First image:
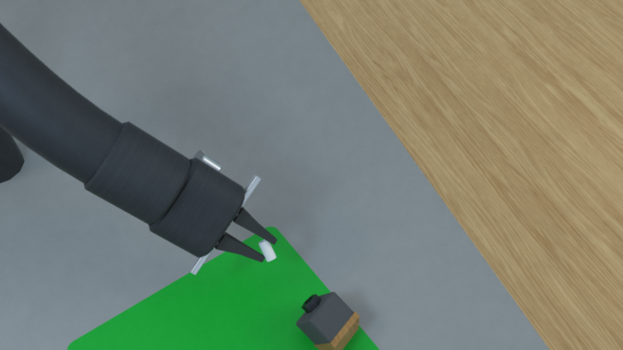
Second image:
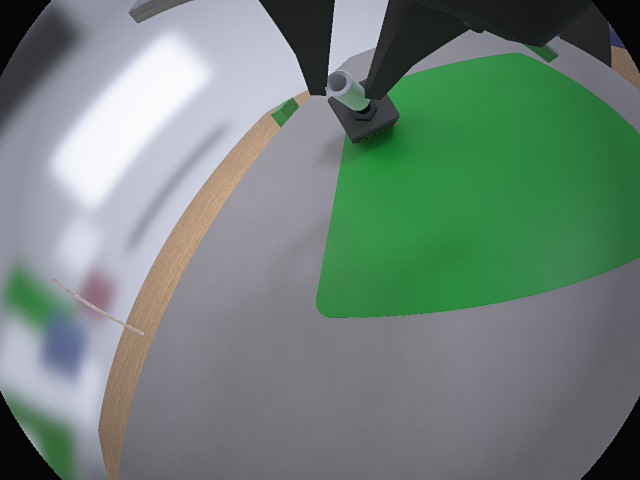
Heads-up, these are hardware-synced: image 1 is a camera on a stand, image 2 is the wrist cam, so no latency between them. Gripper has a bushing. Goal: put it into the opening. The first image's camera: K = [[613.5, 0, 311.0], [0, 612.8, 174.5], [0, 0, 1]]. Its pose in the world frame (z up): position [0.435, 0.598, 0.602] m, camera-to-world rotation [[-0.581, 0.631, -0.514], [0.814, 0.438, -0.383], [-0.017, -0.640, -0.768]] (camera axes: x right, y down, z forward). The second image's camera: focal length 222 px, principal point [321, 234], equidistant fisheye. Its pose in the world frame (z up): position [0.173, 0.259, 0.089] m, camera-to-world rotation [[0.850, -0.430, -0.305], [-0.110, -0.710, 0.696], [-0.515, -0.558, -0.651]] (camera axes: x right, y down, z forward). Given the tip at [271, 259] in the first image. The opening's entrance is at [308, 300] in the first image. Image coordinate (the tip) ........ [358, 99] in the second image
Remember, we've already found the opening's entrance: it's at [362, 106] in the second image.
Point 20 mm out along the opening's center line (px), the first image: [295, 286]
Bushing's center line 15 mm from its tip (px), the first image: [265, 246]
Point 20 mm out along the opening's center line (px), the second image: [361, 98]
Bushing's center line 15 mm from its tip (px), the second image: [344, 88]
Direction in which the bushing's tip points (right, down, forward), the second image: [0.49, -0.23, 0.84]
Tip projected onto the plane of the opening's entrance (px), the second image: [362, 121]
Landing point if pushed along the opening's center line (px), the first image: [308, 297]
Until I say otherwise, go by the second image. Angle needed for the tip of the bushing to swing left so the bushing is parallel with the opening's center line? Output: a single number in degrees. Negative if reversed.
+18
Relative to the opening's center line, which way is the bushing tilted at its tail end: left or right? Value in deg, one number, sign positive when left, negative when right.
+18
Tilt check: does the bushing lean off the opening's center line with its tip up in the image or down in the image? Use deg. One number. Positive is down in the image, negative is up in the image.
+3
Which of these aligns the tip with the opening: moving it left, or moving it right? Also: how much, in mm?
0 mm
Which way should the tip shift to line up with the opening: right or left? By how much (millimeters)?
0 mm
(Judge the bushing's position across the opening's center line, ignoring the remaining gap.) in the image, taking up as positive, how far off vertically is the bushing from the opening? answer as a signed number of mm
-11 mm
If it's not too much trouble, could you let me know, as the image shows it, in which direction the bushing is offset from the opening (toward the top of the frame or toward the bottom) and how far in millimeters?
Toward the bottom of the frame, 11 mm
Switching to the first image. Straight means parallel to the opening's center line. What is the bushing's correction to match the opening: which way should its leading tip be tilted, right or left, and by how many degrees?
Right, 17 degrees
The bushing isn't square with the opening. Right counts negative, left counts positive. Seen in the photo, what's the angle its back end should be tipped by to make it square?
17°
